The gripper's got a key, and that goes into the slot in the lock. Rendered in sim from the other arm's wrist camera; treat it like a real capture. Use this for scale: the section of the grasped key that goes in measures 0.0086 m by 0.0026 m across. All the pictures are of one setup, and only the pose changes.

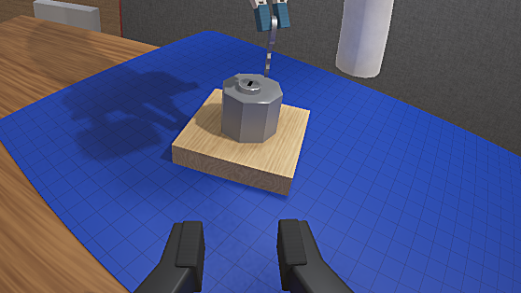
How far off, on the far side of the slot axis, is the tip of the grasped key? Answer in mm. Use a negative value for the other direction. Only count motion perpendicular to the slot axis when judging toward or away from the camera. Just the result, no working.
-1.4
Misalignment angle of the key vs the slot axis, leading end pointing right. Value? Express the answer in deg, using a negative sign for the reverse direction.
0
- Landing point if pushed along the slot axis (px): (264, 86)

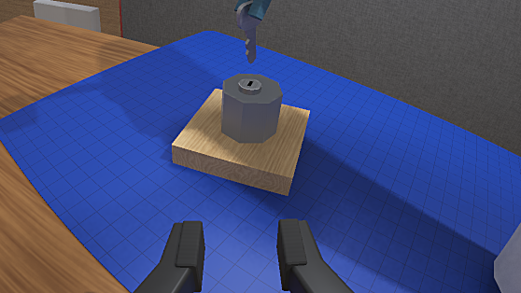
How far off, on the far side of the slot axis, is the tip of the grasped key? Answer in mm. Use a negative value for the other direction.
-9.6
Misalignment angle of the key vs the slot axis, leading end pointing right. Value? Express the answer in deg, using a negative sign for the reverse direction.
6
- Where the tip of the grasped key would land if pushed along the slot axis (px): (247, 89)

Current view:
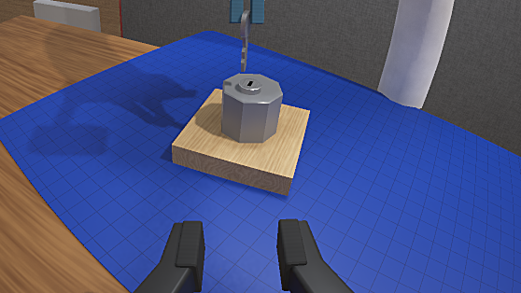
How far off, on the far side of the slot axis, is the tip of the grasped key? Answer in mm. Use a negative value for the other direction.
0.5
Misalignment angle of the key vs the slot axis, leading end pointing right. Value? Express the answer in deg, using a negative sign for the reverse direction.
1
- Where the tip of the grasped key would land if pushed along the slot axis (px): (241, 82)
